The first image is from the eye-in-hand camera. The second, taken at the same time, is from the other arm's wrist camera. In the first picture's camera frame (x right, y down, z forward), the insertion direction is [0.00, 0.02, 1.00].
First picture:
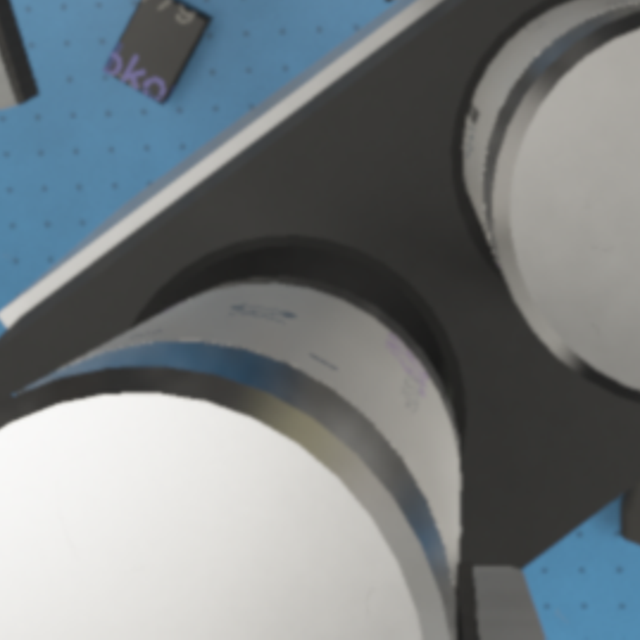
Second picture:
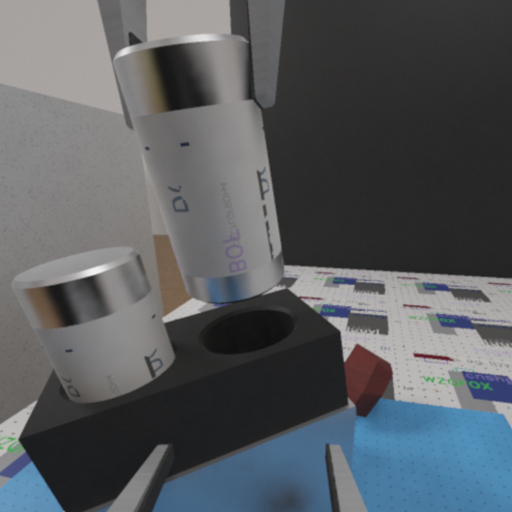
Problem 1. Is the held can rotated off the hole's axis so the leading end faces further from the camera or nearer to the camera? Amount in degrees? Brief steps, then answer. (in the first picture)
Leading end at (277, 461)
50 mm back along its center line: (223, 550)
If it were straight, that would be at (250, 604)
The difference has a component of 46.2 px nearer to the camera
At about 9.35 px/mm, that's 46.2 / 9.35 = 4.9 mm
Its tail end leans asin(4.9 / 50) = 6° that way, so its leading end points further from the camera
So: further, 6°

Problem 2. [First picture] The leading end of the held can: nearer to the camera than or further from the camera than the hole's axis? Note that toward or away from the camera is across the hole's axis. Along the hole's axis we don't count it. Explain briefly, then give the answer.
The first picture: leading end at (277, 461), hole at (287, 414)
The second picture: leading end at (236, 280), hole at (248, 326)
Let g be the gap along the axis, d the offset away from the first picture's camera, and s the offset to the right in the first picture
s ≈ -0.1 mm
In the first picture it looks 6.4 mm out along the axis: 0.27 g + 0.96 d = 6.4
In the second picture it looks 24.7 mm out along the axis: 0.9 g + 0.34 d + 0.27 s = 24.7
Solving: g = 27.9 mm, d = -1.2 mm
So: nearer

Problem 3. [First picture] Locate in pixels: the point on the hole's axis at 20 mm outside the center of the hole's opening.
(279, 452)

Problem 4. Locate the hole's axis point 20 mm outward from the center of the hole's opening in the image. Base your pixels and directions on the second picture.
(240, 293)

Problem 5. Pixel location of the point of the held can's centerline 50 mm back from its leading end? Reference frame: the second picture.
(213, 179)

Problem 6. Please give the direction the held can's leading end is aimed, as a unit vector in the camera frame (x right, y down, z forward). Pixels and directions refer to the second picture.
[0.13, 0.85, 0.52]

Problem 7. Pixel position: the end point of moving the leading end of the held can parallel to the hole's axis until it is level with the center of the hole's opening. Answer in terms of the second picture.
(247, 327)

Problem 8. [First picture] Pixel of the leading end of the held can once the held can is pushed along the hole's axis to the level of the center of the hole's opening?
(287, 406)

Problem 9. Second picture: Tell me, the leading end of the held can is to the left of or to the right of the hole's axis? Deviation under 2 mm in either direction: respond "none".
none

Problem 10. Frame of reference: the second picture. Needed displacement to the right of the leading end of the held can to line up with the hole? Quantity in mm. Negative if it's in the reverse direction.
0.6
